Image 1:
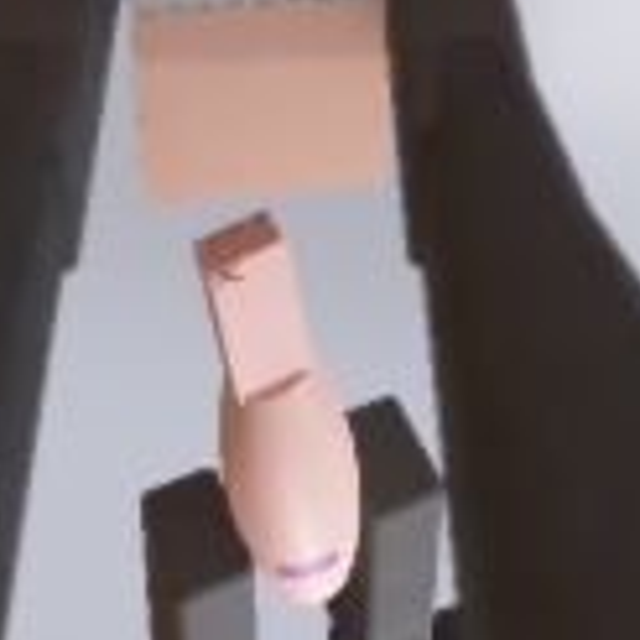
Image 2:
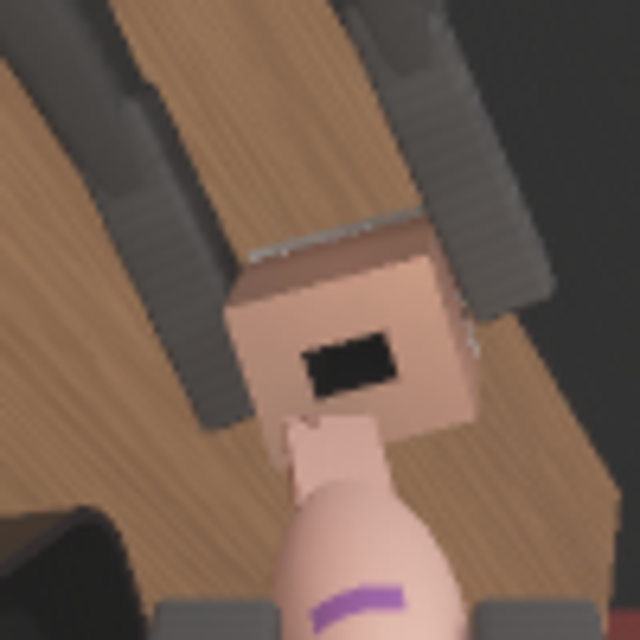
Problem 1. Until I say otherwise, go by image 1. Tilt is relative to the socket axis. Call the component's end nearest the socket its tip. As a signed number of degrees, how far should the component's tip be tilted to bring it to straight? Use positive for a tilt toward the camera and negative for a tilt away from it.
-6°
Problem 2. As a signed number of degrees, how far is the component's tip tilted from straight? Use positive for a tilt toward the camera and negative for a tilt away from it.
+6°
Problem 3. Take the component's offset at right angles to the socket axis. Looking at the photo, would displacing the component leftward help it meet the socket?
No
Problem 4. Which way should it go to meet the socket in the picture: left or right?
Right
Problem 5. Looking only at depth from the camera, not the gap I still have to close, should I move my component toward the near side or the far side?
Toward the near side.
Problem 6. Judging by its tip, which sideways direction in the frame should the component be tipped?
Right
